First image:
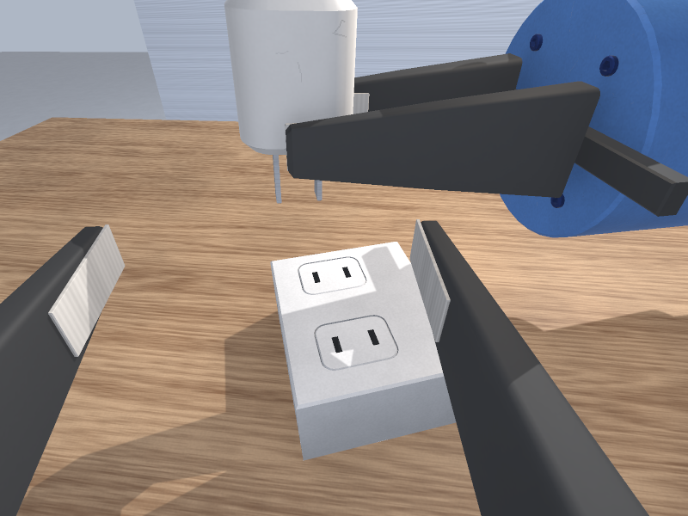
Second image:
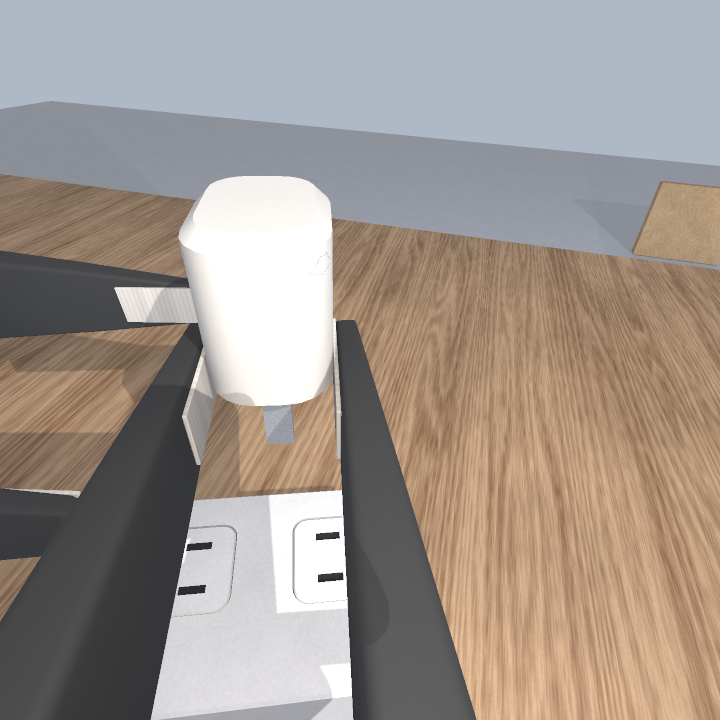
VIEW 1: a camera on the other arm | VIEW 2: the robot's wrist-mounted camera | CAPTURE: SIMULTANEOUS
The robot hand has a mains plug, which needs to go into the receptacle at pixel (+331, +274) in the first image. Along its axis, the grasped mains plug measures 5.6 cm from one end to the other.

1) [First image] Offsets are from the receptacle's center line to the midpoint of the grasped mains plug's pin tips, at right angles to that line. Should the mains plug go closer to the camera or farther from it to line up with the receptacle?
Farther
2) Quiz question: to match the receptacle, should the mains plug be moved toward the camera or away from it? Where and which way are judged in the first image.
Away from it
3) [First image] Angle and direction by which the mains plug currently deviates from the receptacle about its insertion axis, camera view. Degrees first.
2° clockwise
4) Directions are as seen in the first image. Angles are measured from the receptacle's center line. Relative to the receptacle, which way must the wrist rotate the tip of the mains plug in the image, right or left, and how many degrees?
Right, 3 degrees
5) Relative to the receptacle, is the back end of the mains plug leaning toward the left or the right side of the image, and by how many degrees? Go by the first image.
Toward the right side, 3 degrees
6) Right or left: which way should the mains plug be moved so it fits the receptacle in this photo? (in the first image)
right
